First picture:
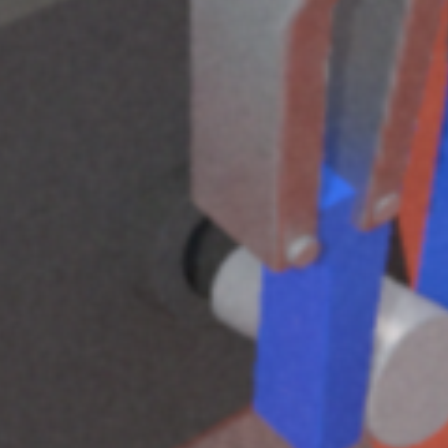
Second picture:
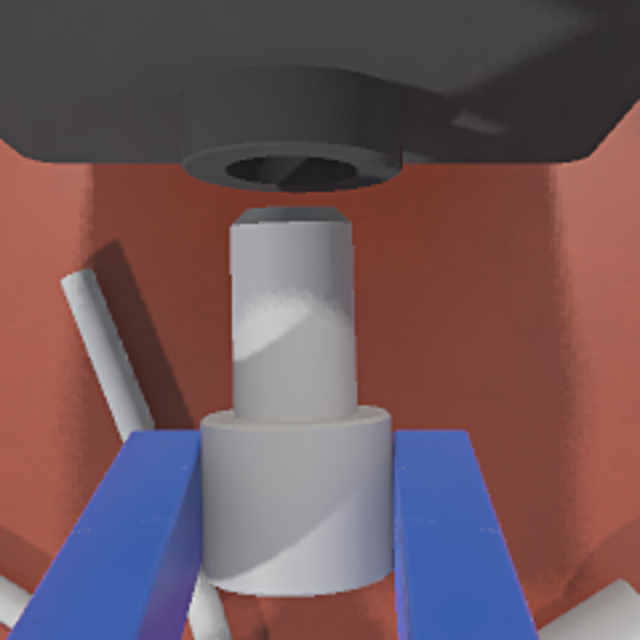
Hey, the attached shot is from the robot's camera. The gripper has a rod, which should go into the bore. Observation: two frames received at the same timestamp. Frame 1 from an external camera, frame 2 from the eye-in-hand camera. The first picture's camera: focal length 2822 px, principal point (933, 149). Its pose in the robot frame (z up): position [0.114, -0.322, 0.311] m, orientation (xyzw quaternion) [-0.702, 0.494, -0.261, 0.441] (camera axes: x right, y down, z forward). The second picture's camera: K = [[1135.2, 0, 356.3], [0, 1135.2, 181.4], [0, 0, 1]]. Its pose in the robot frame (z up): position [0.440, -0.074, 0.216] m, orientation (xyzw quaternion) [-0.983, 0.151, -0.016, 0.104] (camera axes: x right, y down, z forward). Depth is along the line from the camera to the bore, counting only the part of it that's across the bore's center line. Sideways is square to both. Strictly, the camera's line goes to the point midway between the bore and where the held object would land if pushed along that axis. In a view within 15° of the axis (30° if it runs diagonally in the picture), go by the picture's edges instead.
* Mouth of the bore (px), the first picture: (222, 252)
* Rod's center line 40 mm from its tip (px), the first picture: (406, 371)
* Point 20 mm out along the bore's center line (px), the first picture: (298, 286)
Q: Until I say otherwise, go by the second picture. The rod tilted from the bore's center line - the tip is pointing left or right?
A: Left
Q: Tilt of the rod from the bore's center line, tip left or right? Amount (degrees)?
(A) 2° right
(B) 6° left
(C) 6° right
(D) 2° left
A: D
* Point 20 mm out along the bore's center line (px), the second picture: (290, 335)
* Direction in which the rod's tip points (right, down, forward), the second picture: [-0.03, -1.00, 0.09]
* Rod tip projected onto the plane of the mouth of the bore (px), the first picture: (225, 271)
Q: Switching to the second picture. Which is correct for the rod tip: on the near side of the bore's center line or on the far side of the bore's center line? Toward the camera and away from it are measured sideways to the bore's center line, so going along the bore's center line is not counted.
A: Far side
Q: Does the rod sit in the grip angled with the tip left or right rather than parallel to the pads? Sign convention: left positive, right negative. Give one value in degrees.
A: 2
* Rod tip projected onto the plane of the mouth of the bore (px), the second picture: (291, 177)
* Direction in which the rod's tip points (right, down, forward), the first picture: [-0.79, -0.35, 0.50]
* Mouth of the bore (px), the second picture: (292, 171)
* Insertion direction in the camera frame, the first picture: [-0.77, -0.26, 0.59]
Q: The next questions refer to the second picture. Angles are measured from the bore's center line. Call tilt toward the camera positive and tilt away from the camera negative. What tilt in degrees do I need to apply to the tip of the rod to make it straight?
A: -7°
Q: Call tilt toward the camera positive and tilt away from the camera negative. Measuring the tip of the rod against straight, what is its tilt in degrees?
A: +7°
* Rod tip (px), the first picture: (240, 278)
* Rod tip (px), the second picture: (290, 209)
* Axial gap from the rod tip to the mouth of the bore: 4.0 mm
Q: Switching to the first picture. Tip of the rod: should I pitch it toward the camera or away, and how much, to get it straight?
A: Away, 6°
